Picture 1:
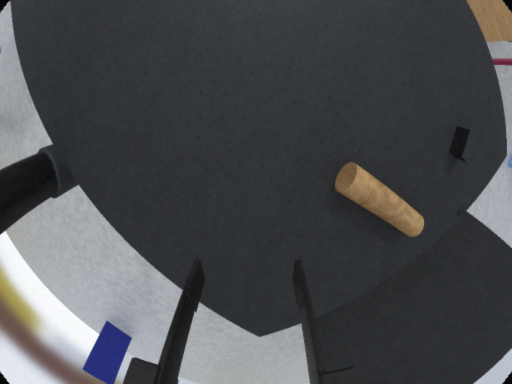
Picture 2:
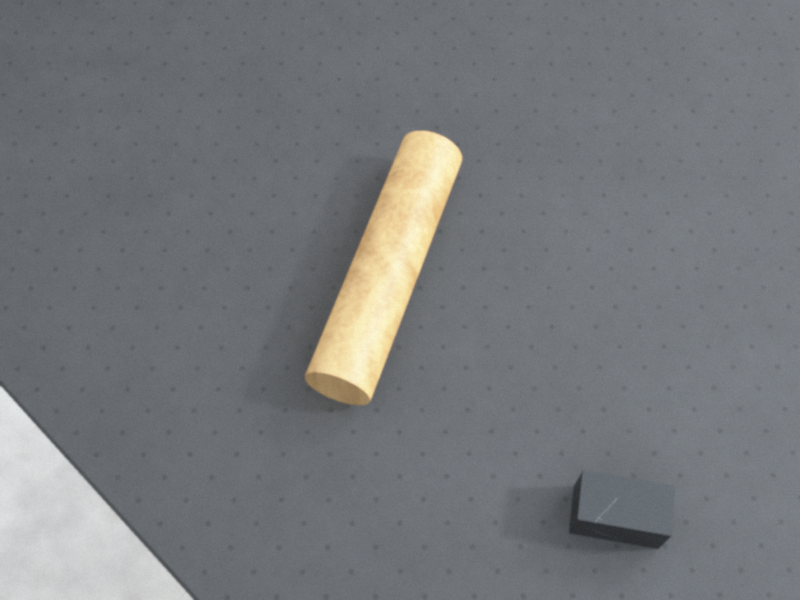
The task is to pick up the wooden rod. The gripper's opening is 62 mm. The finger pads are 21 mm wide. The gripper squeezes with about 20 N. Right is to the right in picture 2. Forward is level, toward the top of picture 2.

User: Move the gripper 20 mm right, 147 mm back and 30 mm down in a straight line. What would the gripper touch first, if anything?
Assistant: Nothing
